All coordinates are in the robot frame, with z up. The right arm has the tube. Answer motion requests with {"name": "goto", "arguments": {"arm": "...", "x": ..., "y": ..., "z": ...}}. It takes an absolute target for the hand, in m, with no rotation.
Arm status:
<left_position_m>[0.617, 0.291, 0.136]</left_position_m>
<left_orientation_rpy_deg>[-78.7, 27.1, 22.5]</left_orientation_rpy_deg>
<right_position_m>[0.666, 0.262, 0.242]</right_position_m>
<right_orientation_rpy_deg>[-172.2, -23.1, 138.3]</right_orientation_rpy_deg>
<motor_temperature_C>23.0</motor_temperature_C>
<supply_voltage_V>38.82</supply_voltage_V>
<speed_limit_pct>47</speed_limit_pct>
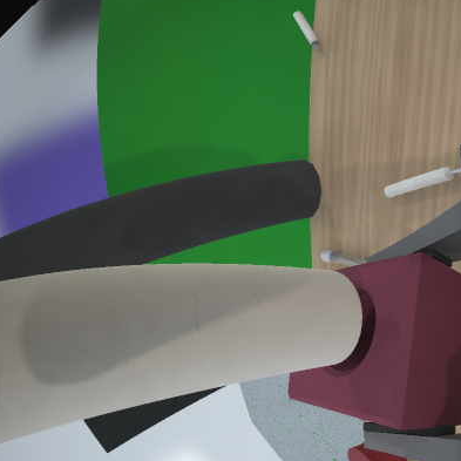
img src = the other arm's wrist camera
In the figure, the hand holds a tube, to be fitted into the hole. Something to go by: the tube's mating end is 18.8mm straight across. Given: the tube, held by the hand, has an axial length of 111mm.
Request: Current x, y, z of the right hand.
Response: [0.666, 0.262, 0.242]
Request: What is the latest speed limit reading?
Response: 47%
